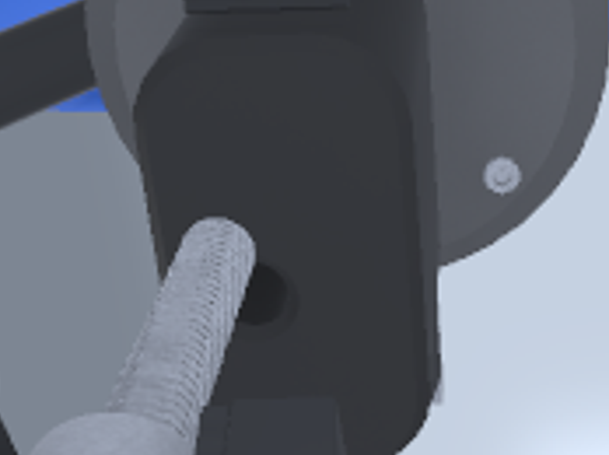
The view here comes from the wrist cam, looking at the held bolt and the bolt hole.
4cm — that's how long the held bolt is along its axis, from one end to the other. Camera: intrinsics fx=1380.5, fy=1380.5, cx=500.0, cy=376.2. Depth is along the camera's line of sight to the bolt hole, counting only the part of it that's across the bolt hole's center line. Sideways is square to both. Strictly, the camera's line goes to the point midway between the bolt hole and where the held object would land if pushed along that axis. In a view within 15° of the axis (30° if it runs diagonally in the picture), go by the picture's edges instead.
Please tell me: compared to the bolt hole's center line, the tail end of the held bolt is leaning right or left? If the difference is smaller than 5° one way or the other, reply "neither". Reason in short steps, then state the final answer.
Tip at [219, 250]
20 mm back along its center line: [170, 375]
If it were straight, that would be at [170, 375]
The difference has a component of 0.0 px left
At about 15.21 px/mm, that's 0.0 / 15.21 = 0.0 mm
Its tail end leans asin(0.0 / 20) = 0° that way
Answer: neither
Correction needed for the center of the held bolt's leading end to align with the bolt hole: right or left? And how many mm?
3.8 mm right
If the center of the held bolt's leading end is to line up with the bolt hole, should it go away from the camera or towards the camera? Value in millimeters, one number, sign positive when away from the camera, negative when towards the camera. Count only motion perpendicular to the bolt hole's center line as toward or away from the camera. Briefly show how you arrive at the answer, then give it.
Tip at [219, 250], bolt hole at [251, 299]
Gap along the axis ≈ 10.6 mm
Pushed straight in, it lands at [239, 198]
Its miss has a component of 90.6 px towards the camera
Scale that way ≈ 10.13 px/mm
Offset = 90.6 / 10.13 = 8.9 mm
Answer: 8.9
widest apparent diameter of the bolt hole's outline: 72 px
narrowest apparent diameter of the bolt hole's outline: 62 px
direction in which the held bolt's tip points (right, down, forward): [-0.01, -0.50, 0.87]
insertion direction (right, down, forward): [-0.01, -0.50, 0.87]
